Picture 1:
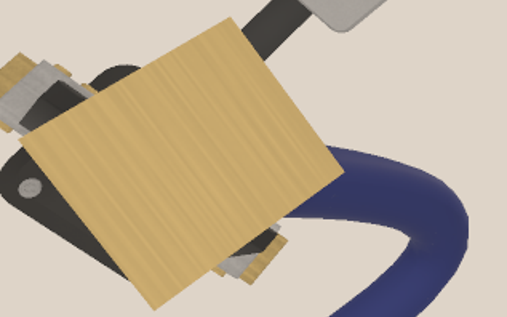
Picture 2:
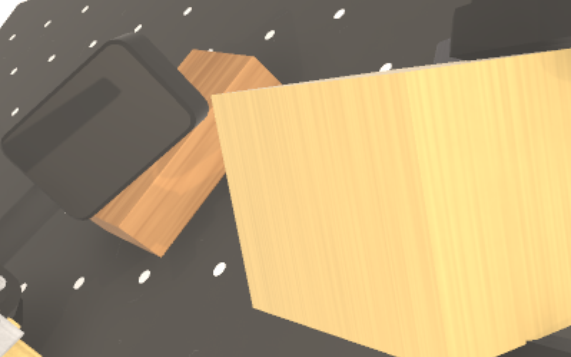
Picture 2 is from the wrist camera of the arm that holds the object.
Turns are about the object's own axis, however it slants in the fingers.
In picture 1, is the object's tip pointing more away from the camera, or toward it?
Toward
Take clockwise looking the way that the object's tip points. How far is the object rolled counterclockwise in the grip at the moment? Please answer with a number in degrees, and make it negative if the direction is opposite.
+15.4
